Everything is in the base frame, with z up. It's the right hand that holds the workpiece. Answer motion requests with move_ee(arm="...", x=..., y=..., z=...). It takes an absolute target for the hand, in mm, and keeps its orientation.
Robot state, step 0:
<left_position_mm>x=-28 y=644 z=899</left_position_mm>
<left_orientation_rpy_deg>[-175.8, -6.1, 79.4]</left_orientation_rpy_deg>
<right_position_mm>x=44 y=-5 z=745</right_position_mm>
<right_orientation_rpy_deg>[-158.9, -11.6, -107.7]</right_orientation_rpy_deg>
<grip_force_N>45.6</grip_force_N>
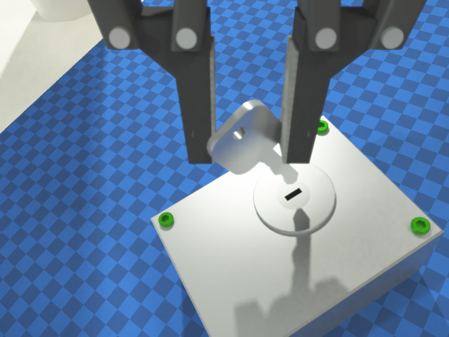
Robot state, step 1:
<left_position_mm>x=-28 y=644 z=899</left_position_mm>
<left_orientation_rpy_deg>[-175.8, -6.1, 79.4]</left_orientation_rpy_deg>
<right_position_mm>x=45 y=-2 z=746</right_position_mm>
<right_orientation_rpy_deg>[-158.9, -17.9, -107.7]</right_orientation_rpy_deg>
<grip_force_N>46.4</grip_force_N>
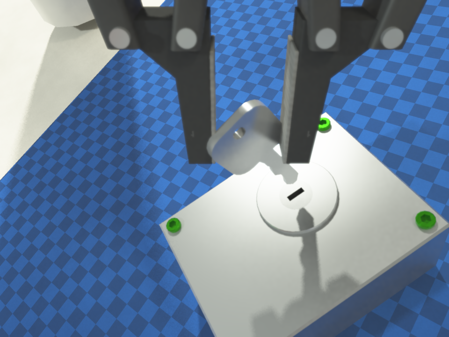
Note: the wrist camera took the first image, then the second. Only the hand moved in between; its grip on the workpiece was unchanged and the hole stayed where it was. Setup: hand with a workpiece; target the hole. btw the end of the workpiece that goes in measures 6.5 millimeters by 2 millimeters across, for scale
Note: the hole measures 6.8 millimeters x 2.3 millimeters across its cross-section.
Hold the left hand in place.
move_ee(arm="left", x=-28, y=644, z=899)
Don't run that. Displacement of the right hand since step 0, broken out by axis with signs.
x=1 y=3 z=1
